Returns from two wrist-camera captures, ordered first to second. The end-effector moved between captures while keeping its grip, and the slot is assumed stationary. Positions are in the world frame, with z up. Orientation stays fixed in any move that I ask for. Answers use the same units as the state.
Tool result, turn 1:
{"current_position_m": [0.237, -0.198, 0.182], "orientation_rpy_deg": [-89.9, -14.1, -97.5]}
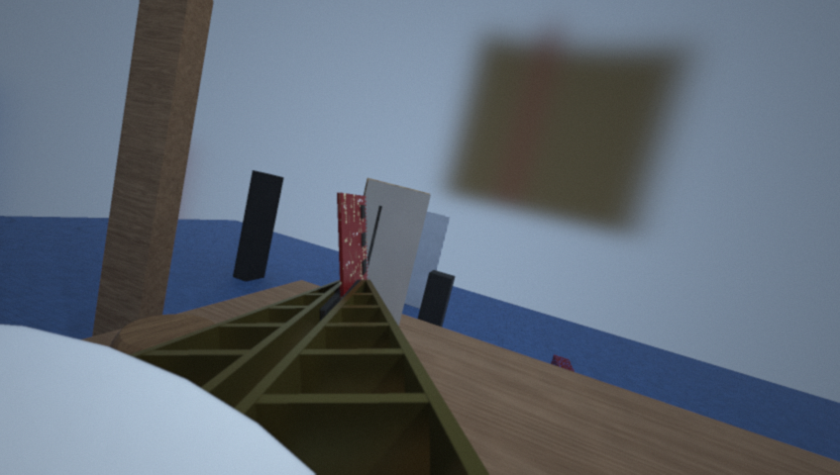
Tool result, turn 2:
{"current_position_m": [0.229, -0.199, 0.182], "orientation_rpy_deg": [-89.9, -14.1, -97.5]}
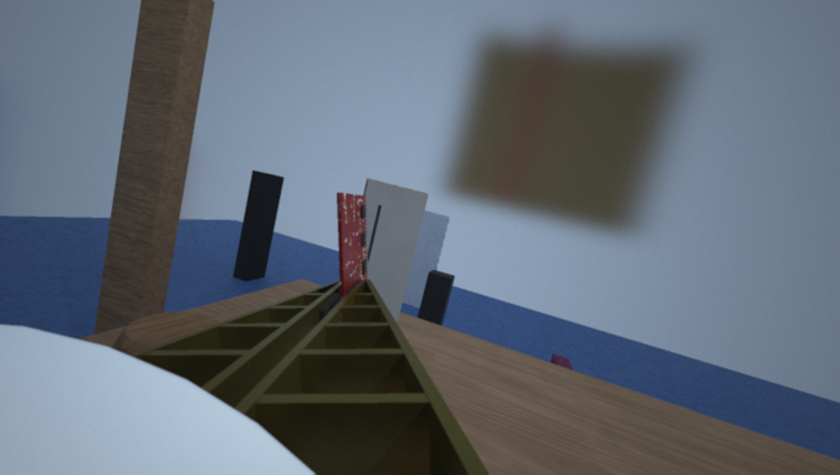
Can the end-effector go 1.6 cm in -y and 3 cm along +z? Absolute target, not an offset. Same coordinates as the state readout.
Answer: [0.229, -0.215, 0.212]
